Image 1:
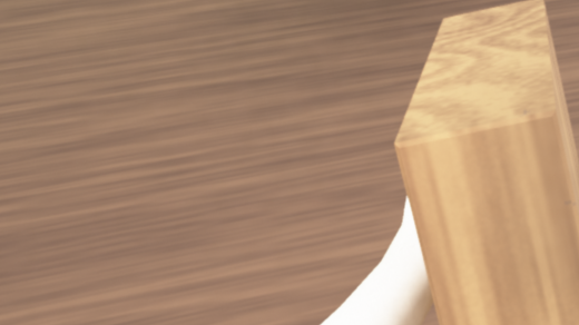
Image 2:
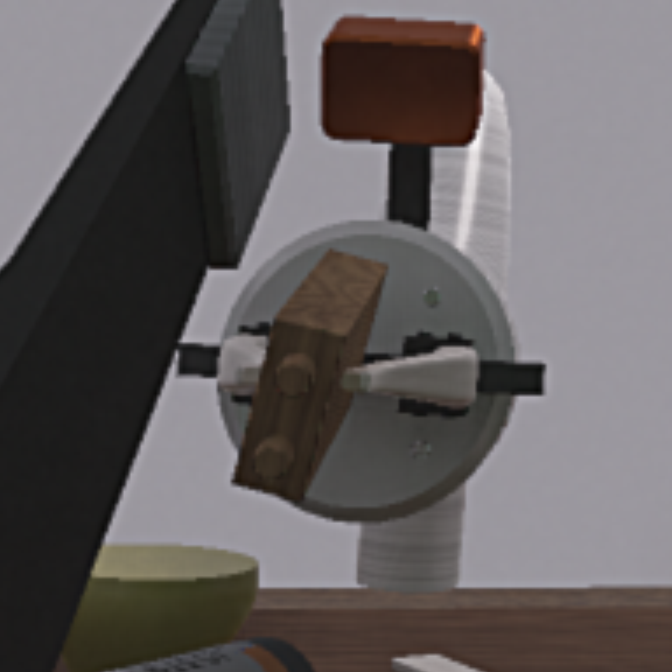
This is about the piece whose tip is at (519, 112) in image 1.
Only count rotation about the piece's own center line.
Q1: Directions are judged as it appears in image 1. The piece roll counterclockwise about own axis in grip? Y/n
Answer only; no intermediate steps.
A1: yes
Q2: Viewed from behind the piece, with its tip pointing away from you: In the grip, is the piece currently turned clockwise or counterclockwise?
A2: counterclockwise
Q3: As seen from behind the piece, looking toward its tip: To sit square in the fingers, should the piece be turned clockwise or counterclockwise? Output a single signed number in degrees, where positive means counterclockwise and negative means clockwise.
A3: -12
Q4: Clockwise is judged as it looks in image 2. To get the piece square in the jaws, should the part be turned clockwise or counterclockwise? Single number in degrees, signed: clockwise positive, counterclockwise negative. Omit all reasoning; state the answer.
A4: -12
